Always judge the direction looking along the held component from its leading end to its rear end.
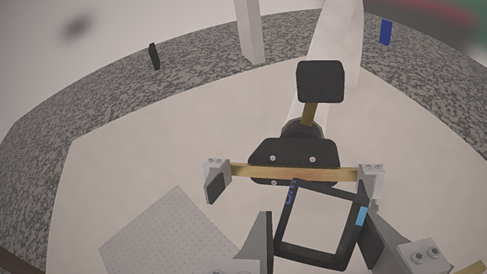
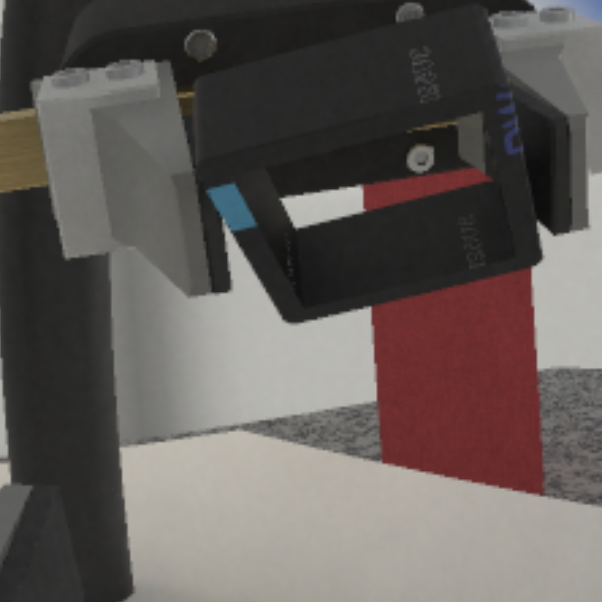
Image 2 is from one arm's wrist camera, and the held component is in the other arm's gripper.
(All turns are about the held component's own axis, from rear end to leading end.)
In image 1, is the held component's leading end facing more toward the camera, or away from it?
away
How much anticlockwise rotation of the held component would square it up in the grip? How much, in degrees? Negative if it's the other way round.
-17
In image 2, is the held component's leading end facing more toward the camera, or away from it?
toward
